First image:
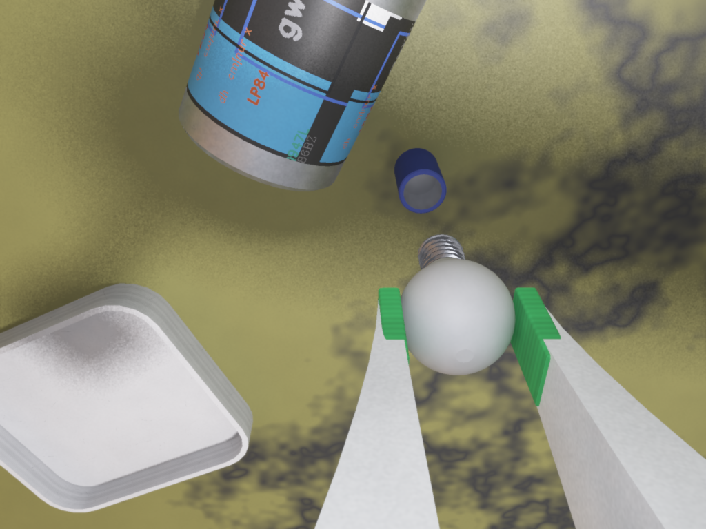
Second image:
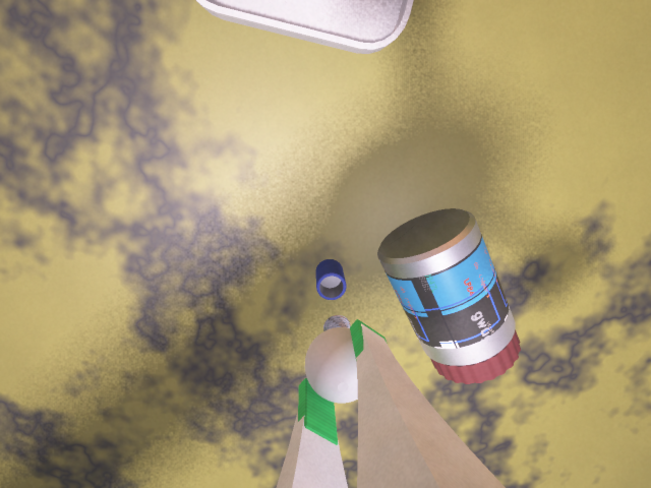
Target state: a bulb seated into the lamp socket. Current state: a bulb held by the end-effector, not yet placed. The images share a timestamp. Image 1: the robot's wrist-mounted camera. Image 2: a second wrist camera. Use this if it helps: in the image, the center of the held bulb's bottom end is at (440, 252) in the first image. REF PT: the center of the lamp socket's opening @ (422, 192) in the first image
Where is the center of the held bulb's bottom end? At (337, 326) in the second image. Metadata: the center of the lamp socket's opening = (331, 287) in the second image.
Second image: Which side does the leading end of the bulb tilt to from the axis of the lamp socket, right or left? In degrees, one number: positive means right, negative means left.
1
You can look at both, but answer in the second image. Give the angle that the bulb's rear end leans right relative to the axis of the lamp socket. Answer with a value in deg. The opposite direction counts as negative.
-1
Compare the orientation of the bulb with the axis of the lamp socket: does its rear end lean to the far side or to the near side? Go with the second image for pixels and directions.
Near side
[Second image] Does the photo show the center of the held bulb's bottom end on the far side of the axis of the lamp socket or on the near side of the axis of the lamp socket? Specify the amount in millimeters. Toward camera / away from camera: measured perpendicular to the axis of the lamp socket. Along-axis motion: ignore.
Far side, 0.1 mm
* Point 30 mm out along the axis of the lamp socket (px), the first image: (435, 235)
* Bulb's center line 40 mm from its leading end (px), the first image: (464, 355)
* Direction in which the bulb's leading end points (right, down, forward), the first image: [0.00, -0.55, 0.83]
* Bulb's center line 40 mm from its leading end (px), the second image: (343, 386)
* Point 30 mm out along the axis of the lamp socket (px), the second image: (335, 315)
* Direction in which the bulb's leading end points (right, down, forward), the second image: [-0.02, -0.29, 0.96]
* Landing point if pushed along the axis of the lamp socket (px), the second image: (331, 287)
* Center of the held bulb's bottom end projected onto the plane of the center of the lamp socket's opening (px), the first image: (422, 191)
